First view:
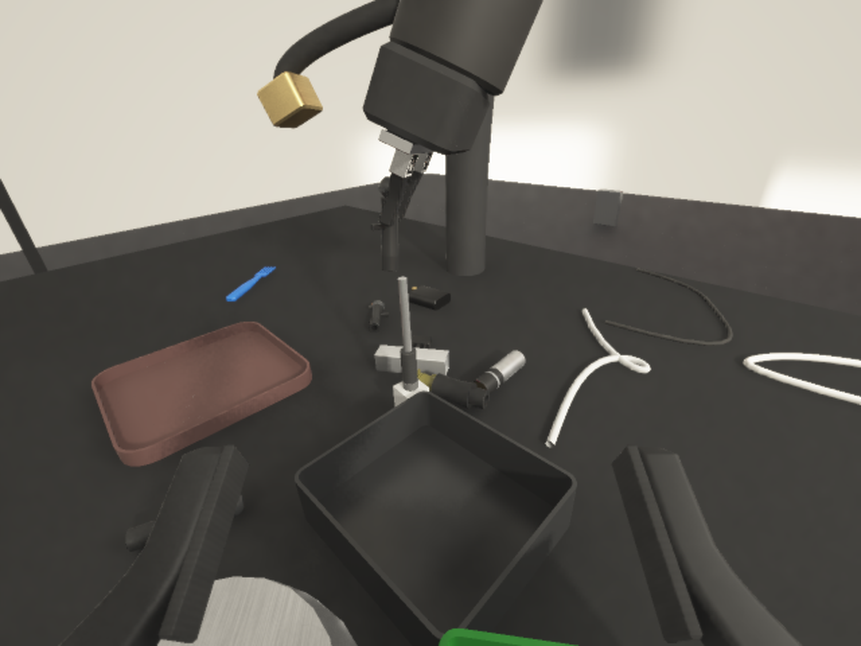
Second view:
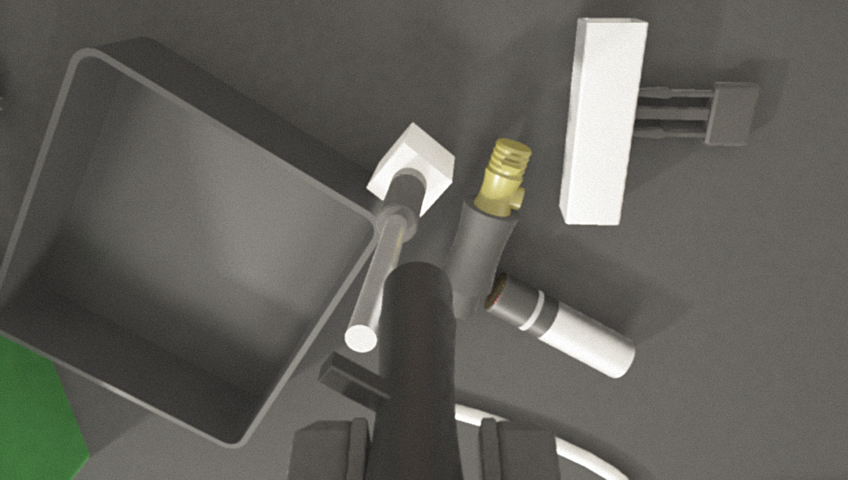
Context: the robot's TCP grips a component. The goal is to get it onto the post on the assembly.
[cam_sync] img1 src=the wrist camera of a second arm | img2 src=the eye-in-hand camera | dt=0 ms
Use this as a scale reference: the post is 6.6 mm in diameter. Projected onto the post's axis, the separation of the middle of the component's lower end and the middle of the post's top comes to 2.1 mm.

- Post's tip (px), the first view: (402, 278)
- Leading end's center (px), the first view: (389, 269)
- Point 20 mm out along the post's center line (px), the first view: (400, 251)
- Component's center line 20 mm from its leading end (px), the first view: (389, 242)
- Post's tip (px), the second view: (360, 338)
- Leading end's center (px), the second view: (417, 290)
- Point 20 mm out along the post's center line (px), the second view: (340, 402)
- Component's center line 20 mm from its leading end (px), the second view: (416, 358)
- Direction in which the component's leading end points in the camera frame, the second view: [0.00, -0.48, 0.88]
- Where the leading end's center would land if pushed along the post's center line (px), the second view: (418, 284)
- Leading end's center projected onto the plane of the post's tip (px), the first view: (389, 271)
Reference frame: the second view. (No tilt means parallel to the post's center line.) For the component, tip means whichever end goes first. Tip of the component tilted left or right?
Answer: Left
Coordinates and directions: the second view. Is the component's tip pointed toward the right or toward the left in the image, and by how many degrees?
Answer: Toward the left, 5°
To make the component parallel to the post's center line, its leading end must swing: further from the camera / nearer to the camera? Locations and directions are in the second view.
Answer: Further
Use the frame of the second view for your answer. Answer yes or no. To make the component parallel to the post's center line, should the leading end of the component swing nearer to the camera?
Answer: No
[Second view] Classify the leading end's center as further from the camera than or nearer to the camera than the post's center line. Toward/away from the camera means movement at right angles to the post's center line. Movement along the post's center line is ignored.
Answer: Nearer
